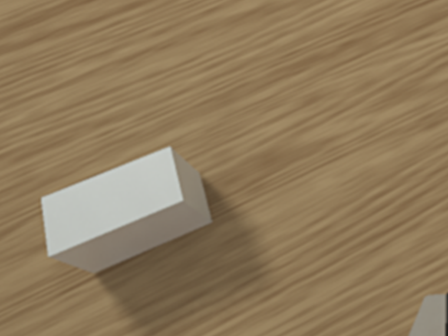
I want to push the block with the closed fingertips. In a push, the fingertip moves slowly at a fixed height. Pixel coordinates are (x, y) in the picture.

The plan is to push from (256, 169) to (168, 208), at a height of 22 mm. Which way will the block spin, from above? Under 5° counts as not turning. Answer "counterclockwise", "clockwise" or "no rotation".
clockwise
